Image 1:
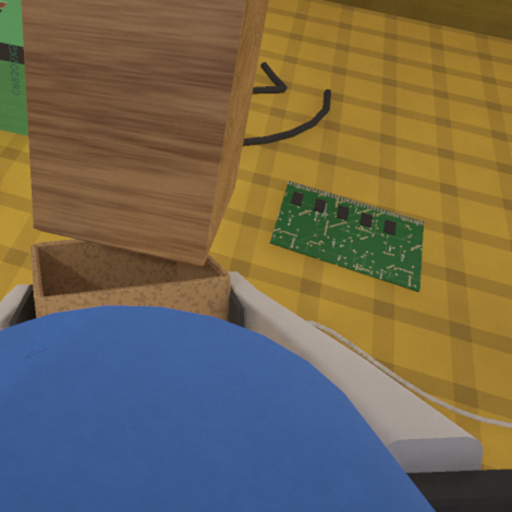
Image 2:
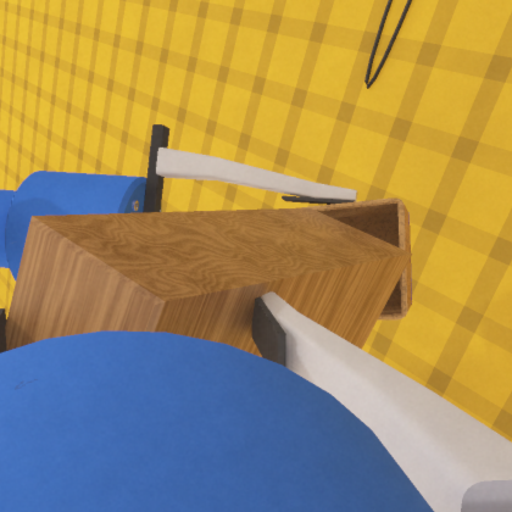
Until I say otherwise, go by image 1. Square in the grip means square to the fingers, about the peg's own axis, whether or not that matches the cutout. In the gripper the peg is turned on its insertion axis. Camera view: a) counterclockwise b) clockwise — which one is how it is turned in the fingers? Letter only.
b
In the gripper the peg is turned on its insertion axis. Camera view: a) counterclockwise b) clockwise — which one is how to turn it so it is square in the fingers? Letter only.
a
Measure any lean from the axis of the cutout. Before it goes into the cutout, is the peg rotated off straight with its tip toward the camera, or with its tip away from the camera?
It's rotated with its tip away from the camera.
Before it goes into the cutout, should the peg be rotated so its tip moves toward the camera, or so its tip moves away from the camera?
It should be rotated so its tip moves toward the camera.
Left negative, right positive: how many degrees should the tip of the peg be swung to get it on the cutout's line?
6°
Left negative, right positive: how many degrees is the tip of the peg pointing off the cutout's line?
-6°
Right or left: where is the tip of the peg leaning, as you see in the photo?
left
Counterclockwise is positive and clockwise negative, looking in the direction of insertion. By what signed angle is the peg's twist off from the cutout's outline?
-29°
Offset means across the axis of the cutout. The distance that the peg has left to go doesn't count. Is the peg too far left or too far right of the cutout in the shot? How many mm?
Right, 6.5 mm
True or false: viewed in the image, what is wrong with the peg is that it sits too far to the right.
True
